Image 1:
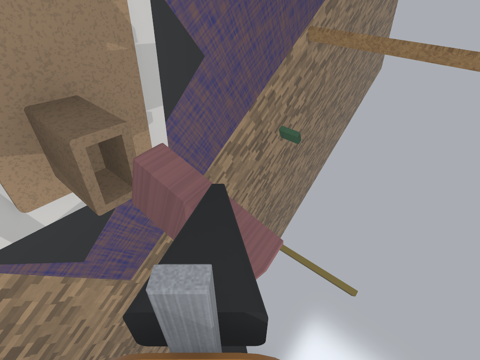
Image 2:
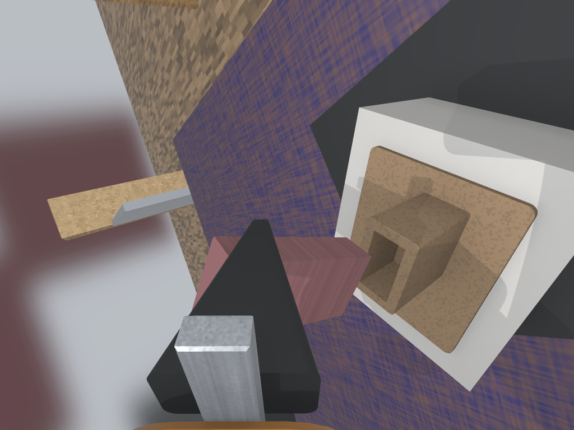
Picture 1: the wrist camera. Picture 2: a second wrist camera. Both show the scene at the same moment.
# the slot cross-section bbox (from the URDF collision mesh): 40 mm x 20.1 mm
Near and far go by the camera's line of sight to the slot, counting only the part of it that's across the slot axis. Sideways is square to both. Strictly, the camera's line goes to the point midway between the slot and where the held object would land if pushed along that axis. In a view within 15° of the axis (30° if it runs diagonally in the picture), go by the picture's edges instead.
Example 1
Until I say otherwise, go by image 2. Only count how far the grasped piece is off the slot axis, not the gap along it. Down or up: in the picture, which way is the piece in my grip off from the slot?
up

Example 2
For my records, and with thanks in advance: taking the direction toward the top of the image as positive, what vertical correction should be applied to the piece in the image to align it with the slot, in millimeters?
-5.9 mm

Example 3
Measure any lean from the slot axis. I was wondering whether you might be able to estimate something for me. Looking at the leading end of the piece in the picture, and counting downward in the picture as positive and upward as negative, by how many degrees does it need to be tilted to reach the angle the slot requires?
-15°

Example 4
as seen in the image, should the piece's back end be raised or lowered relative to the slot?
it should be lowered.

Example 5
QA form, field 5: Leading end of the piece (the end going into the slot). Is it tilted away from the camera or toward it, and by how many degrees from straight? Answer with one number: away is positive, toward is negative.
14°

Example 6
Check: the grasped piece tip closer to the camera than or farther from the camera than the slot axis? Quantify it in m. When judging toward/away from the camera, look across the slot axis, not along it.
Farther, 0.0072 m

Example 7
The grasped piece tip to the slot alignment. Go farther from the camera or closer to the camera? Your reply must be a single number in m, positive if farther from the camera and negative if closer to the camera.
-0.0072
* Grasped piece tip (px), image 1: (145, 173)
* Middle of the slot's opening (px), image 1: (113, 171)
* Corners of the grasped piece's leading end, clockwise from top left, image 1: (133, 158), (160, 143), (154, 185), (131, 200)
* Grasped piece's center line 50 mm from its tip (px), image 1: (212, 230)
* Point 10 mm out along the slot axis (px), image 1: (123, 178)
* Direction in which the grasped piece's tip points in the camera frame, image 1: [-0.77, -0.61, 0.16]
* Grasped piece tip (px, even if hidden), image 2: (345, 276)
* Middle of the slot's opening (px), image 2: (380, 267)
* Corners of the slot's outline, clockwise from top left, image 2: (374, 230), (405, 249), (386, 302), (359, 282)
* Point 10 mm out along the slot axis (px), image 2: (369, 274)
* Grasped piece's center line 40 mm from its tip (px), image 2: (290, 282)
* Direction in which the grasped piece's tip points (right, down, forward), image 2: [0.77, 0.05, 0.63]
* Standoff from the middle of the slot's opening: 0.0191 m
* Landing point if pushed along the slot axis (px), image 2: (367, 263)
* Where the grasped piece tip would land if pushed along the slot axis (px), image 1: (125, 160)
